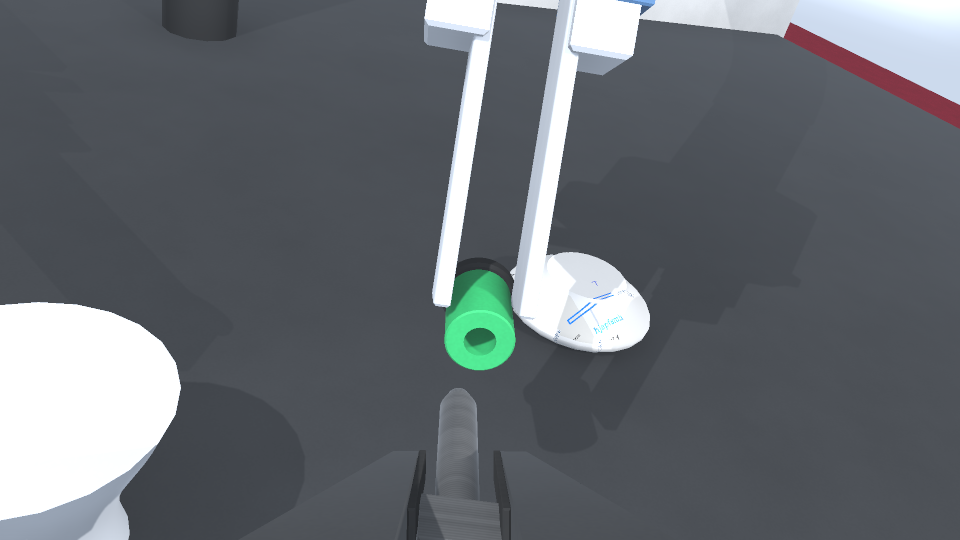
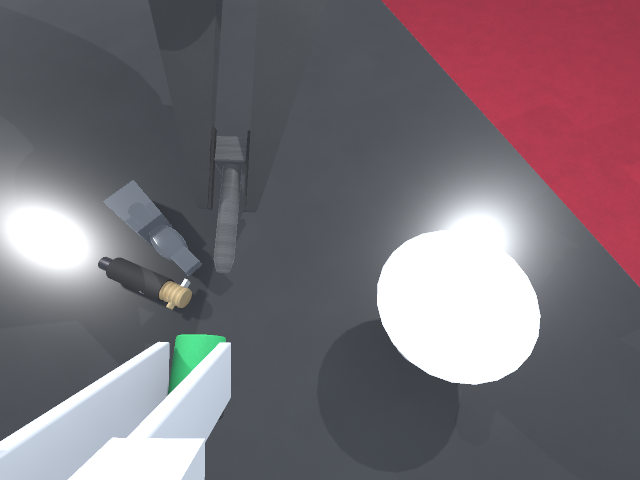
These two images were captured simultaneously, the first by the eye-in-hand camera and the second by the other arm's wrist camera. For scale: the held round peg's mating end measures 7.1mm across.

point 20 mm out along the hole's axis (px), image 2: (208, 278)
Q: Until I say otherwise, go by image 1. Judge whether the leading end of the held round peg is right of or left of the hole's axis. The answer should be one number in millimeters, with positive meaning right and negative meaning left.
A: -4.6
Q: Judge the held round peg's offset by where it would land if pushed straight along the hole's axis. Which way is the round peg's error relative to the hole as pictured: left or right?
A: Left
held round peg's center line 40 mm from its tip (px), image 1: (456, 530)
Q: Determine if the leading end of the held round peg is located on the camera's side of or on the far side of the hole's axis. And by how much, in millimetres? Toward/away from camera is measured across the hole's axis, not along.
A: camera's side, 1.0 mm
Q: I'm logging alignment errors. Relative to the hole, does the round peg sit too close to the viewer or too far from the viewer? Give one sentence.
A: It sits too close to the viewer.
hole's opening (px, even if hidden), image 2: (201, 336)
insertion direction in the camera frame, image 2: [-0.01, 0.94, -0.35]
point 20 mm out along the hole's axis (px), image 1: (481, 394)
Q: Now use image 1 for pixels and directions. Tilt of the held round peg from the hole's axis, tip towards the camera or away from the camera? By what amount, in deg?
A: away, 7.1°
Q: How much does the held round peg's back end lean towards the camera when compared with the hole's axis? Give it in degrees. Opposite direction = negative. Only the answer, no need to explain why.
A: +7.1
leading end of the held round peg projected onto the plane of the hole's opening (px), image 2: (215, 336)
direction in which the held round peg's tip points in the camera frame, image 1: [-0.01, -0.33, 0.95]
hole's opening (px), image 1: (479, 341)
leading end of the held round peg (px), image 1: (458, 397)
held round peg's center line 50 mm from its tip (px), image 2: (234, 144)
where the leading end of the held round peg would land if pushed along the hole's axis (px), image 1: (459, 338)
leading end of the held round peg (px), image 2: (222, 272)
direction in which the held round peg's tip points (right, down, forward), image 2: [-0.03, 0.97, -0.24]
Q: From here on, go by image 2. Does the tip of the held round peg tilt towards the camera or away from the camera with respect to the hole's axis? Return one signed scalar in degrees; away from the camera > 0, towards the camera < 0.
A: +7.0
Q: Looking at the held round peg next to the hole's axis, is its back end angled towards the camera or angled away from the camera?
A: towards
